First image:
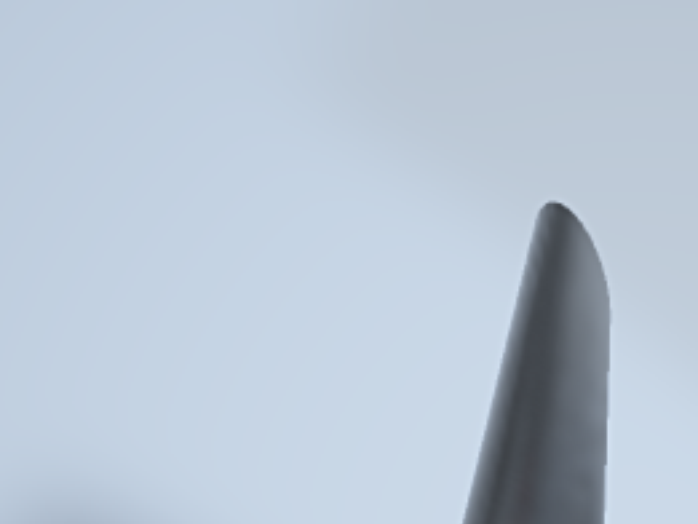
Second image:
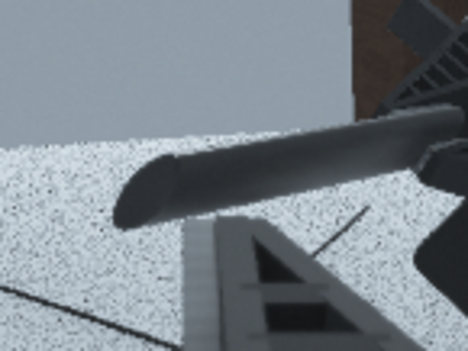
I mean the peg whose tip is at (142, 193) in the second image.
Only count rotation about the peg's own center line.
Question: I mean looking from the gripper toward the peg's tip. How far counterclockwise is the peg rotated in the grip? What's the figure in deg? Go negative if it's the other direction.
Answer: 15
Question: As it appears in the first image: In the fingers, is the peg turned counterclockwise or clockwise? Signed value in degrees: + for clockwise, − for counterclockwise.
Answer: -15
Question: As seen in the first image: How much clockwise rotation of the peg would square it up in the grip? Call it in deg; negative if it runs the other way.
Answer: 15
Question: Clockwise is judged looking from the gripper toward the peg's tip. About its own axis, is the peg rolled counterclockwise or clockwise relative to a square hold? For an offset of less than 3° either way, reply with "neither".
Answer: counterclockwise
